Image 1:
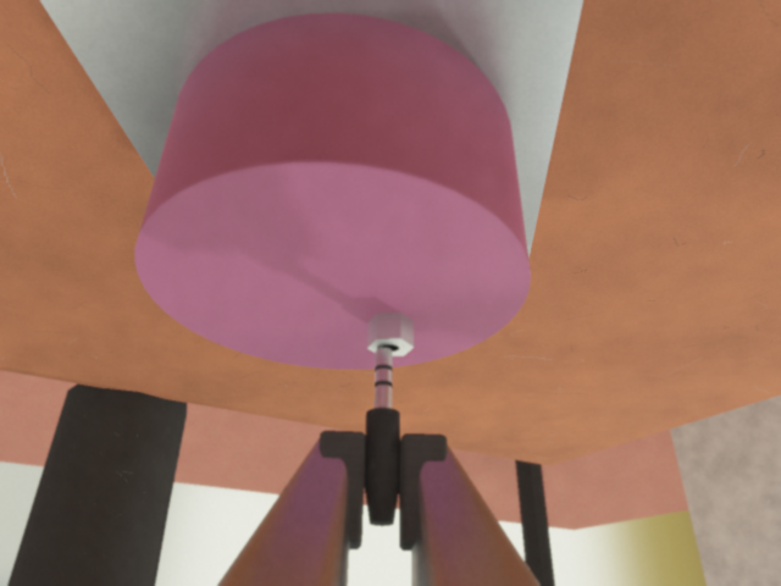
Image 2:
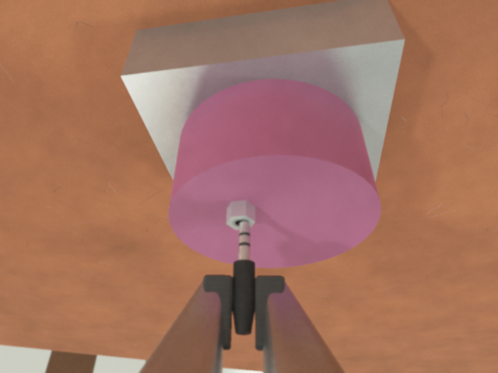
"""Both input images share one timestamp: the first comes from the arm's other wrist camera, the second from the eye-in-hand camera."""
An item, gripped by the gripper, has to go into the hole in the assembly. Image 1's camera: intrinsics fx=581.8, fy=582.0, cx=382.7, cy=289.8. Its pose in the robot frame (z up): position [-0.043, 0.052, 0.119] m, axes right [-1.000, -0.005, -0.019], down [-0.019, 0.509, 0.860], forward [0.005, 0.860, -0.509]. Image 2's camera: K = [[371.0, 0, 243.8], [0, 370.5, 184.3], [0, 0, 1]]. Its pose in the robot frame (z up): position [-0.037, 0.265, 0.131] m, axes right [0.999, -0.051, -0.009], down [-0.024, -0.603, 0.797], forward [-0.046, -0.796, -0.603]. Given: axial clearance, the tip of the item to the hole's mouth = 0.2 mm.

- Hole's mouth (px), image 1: (390, 347)
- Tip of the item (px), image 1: (383, 349)
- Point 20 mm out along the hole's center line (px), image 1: (389, 444)
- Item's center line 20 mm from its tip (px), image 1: (382, 444)
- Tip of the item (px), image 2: (244, 222)
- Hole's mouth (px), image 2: (240, 223)
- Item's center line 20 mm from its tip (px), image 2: (243, 282)
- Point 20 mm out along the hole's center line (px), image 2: (239, 281)
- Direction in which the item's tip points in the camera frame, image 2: [0.01, -0.83, 0.56]
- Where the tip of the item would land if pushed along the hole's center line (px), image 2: (244, 222)
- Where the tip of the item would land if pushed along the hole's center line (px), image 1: (383, 348)
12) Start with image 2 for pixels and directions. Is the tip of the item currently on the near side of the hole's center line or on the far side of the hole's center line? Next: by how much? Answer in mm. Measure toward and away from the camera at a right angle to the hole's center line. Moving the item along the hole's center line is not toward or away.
1 mm to the near side
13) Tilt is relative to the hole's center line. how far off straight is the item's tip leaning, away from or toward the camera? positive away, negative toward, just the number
-3°
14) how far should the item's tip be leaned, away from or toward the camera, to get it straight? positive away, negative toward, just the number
+3°
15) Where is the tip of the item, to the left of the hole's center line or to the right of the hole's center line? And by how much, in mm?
1 mm right
